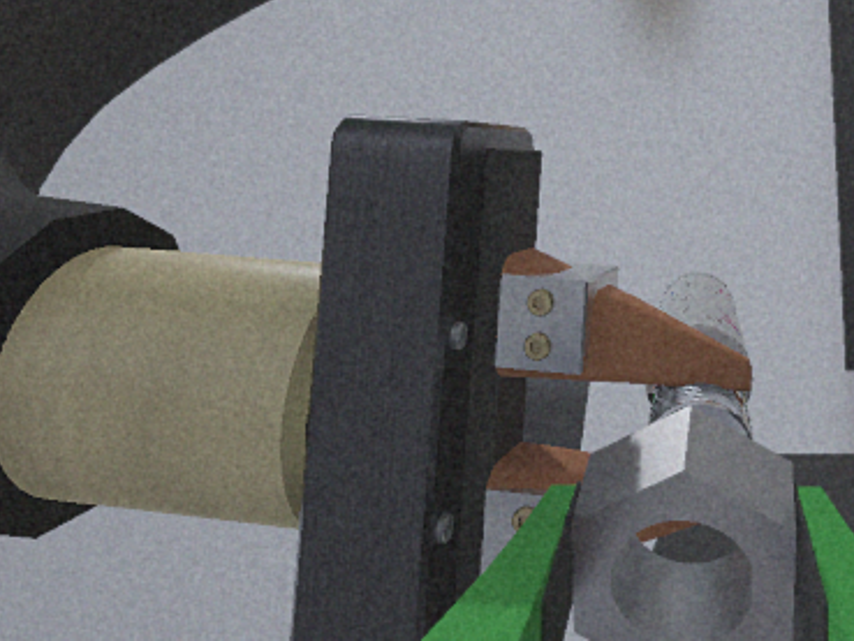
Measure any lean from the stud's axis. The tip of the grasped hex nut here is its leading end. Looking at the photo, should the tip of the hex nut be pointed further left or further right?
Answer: It should be pointed further left.
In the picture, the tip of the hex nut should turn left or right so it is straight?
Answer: left
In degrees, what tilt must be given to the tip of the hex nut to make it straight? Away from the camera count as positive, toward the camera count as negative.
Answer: +18°
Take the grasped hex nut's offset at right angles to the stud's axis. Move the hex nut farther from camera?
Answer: No
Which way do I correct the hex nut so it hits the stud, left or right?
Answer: right
